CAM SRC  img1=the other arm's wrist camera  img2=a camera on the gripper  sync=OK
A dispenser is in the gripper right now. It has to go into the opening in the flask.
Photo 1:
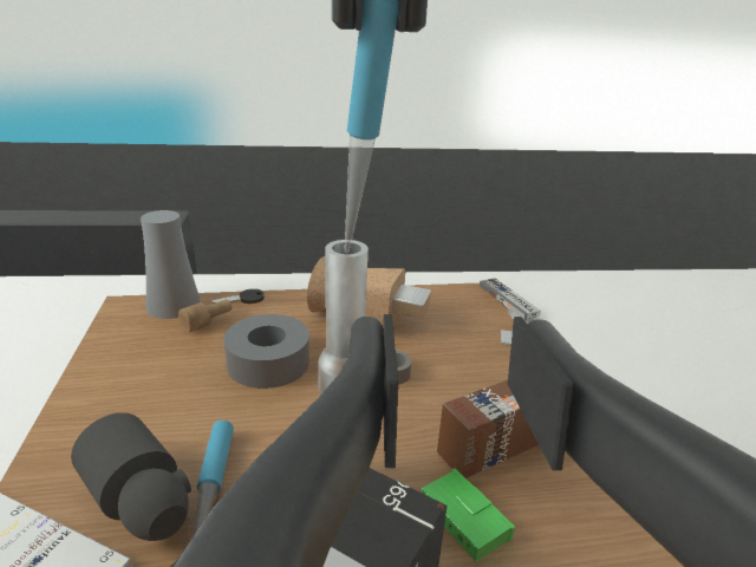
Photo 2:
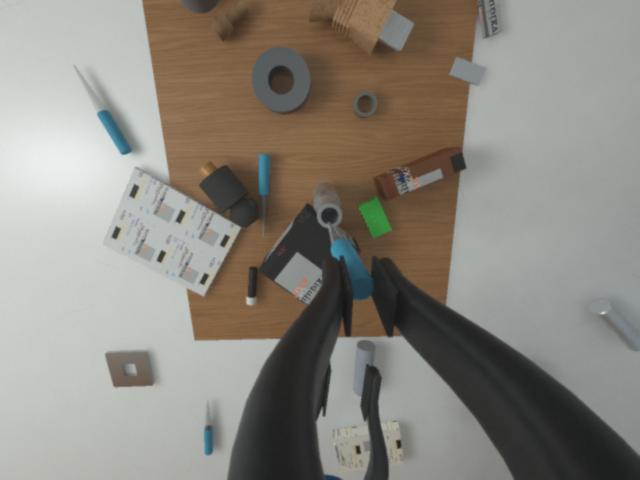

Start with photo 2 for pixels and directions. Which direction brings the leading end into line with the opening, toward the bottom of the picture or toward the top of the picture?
Up

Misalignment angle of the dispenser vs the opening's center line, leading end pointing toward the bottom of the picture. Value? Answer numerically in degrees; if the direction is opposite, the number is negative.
-4

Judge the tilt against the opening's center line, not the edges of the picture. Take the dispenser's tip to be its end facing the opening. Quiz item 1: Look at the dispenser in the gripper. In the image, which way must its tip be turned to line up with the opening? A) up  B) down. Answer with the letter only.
B

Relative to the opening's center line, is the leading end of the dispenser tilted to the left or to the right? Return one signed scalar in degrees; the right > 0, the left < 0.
-6
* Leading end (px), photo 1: [346, 252]
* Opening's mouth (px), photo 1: [346, 248]
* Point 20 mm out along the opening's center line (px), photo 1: [347, 199]
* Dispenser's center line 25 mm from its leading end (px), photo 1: [355, 191]
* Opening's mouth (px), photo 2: [329, 215]
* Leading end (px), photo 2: [328, 222]
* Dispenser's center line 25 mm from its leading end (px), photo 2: [334, 235]
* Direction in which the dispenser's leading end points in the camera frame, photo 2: [-0.11, -0.34, 0.94]
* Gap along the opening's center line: 0.5 mm
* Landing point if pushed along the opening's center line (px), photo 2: [328, 222]
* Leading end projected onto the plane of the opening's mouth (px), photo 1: [346, 253]
